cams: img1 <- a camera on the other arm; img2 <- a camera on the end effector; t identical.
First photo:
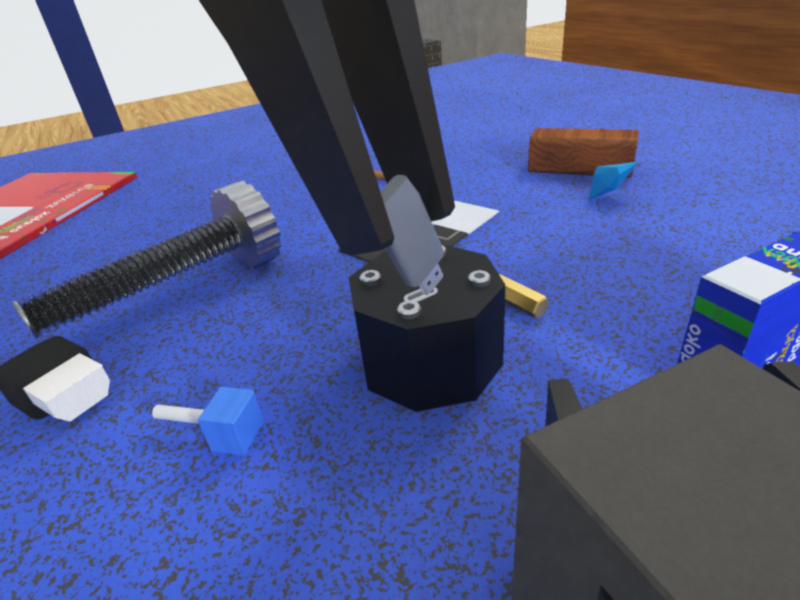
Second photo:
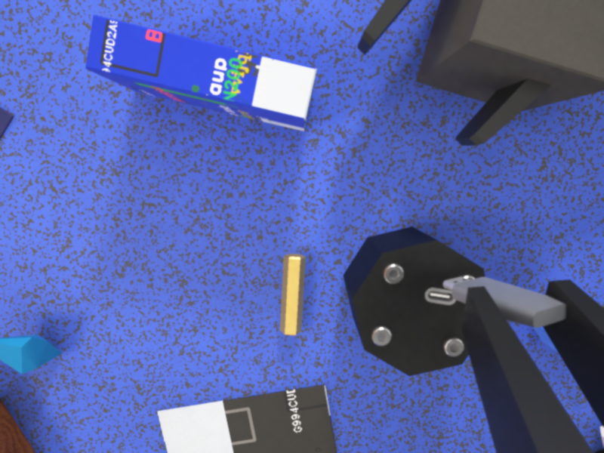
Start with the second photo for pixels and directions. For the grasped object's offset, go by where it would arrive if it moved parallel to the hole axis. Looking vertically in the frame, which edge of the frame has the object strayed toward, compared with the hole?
The top edge
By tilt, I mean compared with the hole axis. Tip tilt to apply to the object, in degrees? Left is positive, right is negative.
-22°
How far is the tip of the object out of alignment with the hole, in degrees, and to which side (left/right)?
22 degrees, left
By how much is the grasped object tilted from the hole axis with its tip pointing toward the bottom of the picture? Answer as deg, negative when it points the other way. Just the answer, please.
1
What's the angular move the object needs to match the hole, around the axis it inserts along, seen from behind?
15 degrees clockwise
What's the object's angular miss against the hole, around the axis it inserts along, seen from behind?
15 degrees counterclockwise
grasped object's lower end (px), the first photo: (433, 284)
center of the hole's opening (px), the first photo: (420, 294)
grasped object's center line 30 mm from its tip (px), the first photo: (394, 205)
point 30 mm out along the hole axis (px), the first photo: (413, 199)
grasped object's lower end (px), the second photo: (452, 282)
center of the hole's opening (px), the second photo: (440, 296)
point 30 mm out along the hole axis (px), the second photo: (478, 330)
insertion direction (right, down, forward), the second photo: [0.00, -0.14, 0.99]
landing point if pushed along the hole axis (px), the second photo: (445, 276)
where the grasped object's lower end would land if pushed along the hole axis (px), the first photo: (434, 305)
